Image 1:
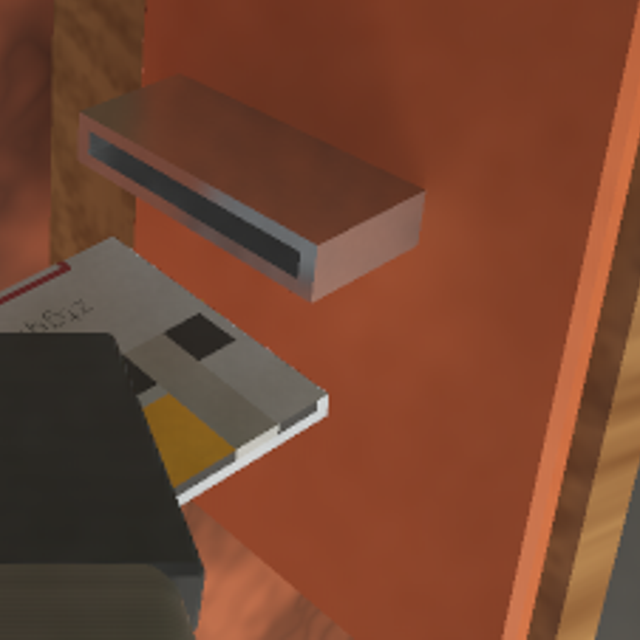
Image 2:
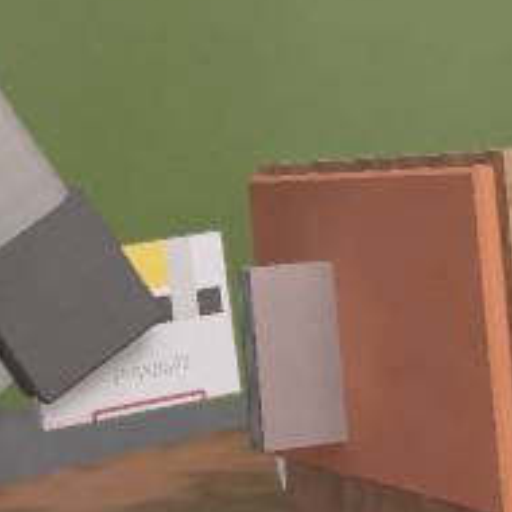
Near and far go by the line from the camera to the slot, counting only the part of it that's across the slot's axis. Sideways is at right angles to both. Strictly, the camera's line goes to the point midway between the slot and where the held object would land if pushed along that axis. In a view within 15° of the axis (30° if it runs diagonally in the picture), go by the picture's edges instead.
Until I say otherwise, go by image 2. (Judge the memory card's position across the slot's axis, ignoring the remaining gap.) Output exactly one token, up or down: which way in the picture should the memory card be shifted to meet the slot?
down
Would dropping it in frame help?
Yes
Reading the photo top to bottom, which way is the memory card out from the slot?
Toward the top
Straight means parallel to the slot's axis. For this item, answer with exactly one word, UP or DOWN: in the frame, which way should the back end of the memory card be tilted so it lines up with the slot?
UP
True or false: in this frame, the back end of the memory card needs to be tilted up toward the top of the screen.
True
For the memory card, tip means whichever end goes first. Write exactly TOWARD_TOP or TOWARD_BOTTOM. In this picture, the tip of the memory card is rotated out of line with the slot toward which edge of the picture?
TOWARD_TOP
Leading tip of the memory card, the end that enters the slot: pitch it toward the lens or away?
Toward the lens
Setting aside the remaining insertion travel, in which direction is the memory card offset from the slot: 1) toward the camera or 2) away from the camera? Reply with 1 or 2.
1
